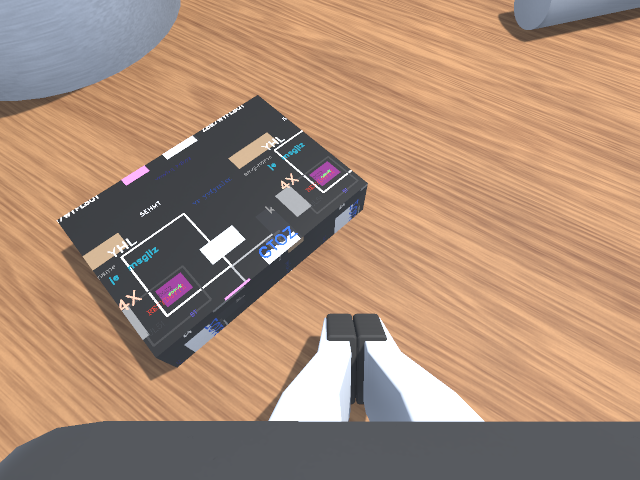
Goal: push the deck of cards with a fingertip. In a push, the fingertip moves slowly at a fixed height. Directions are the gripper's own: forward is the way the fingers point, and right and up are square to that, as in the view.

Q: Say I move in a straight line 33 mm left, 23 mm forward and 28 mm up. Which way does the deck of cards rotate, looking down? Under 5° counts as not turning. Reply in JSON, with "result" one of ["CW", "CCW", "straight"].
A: {"result": "straight"}

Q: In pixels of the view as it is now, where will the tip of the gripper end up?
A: [256, 244]
